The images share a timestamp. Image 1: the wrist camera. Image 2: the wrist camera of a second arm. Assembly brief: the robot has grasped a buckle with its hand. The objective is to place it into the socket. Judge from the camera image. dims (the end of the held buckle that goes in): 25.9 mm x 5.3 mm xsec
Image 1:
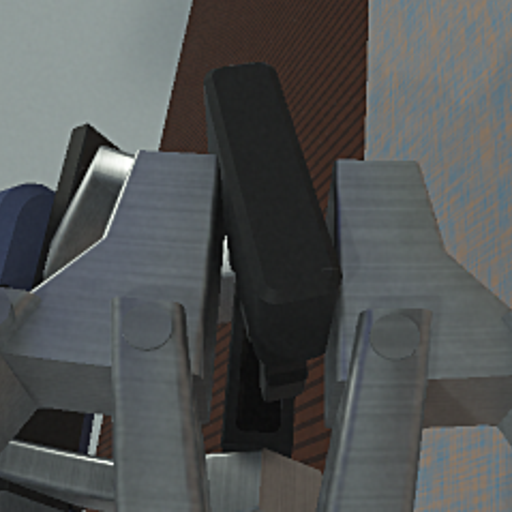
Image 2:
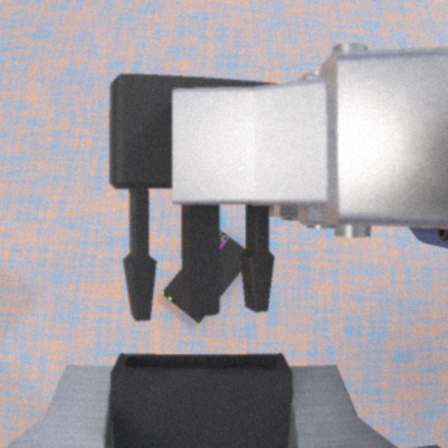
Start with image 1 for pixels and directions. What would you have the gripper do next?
Twist the buckle 17° clockwise, as seen from its tail end. Then slide it straight in.
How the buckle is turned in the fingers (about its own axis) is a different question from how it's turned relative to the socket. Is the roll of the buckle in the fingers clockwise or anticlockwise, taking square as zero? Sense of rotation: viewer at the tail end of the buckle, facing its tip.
anticlockwise
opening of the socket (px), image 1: (263, 348)
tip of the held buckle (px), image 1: (263, 323)
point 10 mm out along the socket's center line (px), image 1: (263, 321)
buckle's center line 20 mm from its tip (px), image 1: (265, 256)
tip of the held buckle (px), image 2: (200, 313)
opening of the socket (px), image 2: (201, 362)
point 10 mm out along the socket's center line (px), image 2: (201, 307)
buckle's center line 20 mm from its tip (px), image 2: (200, 195)
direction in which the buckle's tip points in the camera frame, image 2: [0.00, 1.00, 0.07]
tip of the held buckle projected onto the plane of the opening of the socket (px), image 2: (200, 362)
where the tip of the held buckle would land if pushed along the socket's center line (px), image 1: (263, 347)
